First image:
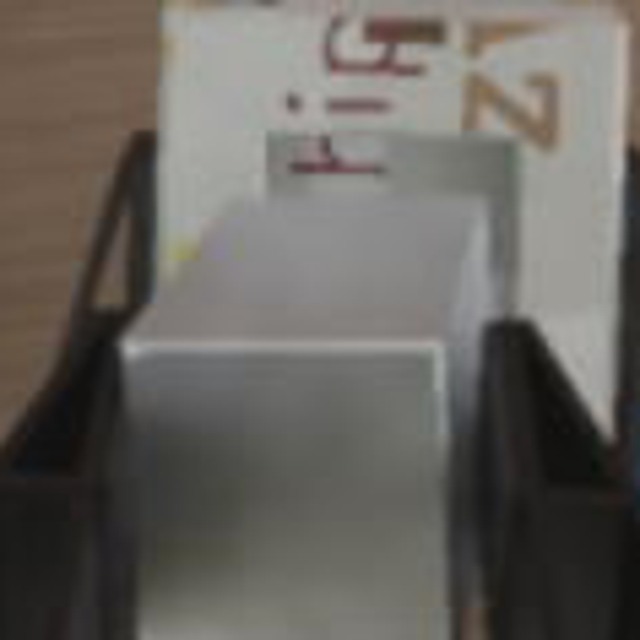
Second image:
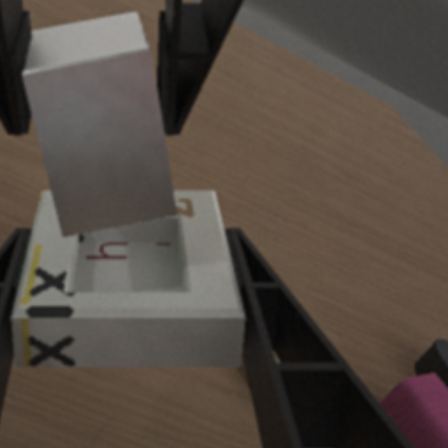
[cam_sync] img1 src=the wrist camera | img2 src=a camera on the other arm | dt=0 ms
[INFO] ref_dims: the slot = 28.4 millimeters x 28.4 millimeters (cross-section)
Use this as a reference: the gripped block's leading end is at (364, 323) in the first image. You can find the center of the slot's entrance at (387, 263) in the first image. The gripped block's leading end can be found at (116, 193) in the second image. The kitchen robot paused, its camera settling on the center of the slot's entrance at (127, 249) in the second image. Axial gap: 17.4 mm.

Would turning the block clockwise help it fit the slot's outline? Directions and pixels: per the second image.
Yes.
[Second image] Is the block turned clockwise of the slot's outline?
No.
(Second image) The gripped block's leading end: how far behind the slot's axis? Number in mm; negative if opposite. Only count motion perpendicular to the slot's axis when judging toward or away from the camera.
-0.7
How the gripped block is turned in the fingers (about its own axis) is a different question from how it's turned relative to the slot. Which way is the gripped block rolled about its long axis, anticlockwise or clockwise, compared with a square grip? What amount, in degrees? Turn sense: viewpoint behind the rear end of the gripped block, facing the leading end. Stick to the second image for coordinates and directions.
anticlockwise, 5°
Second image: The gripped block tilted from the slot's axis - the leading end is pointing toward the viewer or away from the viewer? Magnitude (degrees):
0°
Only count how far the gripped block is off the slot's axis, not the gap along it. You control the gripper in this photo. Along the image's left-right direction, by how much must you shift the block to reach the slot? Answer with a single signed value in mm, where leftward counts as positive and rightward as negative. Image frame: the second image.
-2.8 mm
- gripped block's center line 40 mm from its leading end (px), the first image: (290, 497)
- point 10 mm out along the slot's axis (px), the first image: (389, 293)
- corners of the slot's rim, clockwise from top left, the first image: (266, 134), (516, 142), (507, 391), (257, 384)
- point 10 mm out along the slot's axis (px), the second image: (127, 217)
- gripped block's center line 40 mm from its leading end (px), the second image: (86, 46)
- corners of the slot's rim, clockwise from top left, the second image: (77, 215), (178, 215), (187, 290), (67, 290)
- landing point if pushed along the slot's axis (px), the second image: (116, 251)
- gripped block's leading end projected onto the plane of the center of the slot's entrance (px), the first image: (362, 268)
